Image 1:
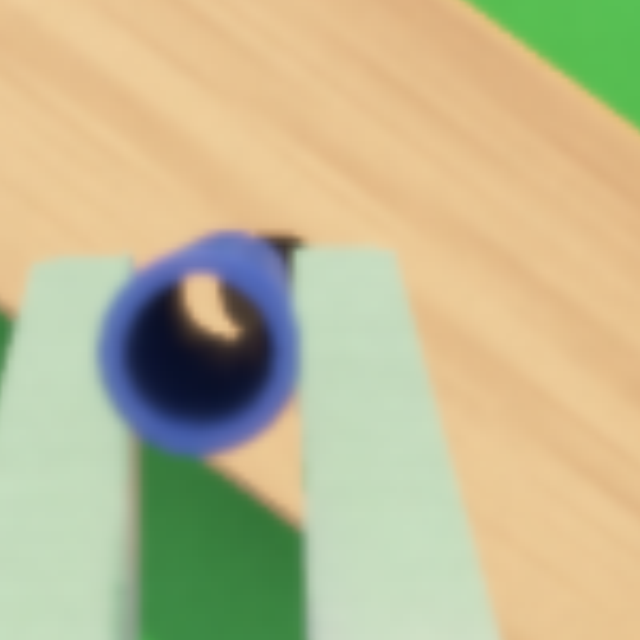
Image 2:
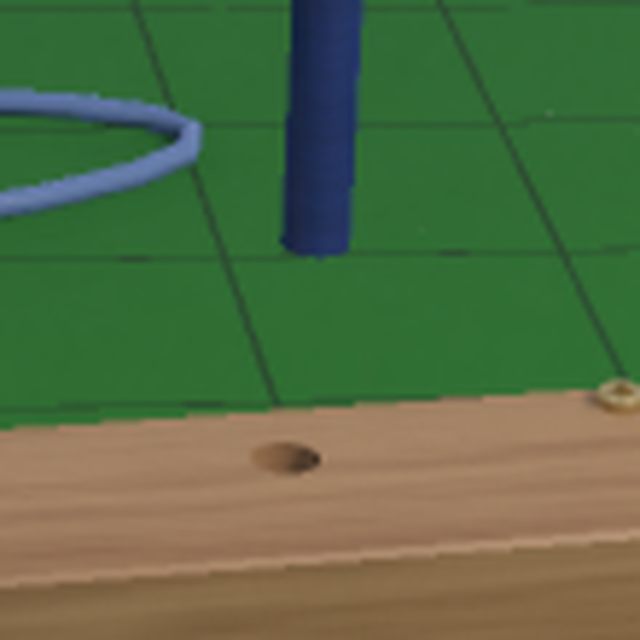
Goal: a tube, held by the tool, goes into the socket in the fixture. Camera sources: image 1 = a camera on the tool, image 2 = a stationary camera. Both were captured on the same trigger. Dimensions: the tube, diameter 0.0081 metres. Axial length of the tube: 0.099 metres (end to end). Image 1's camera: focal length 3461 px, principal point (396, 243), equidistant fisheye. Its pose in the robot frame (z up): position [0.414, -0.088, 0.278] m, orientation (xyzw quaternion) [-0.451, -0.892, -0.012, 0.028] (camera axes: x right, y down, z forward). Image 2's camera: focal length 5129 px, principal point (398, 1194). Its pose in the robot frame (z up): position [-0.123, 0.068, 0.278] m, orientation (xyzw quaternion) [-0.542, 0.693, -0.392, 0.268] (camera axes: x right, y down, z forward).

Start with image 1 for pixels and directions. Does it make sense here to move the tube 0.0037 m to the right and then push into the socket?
Yes. It's already straight, so go ahead.
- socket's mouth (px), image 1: (274, 288)
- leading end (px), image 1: (230, 289)
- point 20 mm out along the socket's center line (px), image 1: (282, 291)
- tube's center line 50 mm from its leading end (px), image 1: (218, 313)
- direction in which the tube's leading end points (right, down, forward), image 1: [-0.04, -0.01, 1.00]
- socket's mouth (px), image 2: (284, 458)
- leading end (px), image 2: (315, 244)
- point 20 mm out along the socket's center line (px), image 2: (292, 301)
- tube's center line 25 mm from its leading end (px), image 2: (325, 36)
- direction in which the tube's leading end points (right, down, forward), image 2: [-0.06, 0.85, 0.52]
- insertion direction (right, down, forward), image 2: [-0.05, 0.83, 0.55]
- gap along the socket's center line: 0.0260 m
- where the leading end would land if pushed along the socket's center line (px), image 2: (305, 449)
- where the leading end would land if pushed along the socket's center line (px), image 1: (225, 286)
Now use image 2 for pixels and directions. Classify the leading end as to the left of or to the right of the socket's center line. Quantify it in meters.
right, 0.0024 m
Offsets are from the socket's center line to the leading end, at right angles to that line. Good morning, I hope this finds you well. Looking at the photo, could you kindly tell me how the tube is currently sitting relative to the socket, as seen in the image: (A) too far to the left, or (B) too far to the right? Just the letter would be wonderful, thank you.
B
